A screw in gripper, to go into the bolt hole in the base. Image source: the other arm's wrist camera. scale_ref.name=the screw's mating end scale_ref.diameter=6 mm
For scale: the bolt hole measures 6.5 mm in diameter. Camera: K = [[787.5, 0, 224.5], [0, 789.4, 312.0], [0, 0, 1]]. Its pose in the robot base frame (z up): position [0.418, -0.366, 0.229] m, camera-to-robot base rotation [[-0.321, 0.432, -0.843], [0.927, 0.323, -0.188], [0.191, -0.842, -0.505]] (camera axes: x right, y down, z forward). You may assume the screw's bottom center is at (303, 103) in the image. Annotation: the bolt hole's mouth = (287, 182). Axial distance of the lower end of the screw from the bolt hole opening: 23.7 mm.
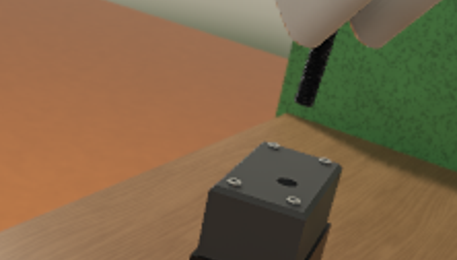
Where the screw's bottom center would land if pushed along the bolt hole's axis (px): (284, 180)
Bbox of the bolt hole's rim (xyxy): [276, 178, 297, 186]
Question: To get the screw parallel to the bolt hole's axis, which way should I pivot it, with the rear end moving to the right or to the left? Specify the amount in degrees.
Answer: 4° left
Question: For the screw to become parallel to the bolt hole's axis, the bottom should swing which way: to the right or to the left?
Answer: Right
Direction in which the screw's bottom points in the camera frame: [-0.25, 0.79, 0.56]
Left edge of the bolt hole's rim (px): (276, 179)
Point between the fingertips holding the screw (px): (327, 19)
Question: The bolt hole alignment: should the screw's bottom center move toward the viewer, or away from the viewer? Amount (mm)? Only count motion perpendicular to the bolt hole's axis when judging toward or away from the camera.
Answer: 0.8 mm toward
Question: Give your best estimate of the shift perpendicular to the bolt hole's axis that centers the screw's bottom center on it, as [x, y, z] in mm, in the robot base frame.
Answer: [0.6, 1.1, 0.0]
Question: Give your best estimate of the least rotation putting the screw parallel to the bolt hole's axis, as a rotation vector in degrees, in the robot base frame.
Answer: [4, -3, 0]
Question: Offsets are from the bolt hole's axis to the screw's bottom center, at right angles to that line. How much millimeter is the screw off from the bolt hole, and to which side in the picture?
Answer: 1.0 mm to the left
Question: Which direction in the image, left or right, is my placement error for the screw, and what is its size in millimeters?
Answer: Left, 1.0 mm
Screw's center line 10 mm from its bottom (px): (314, 69)
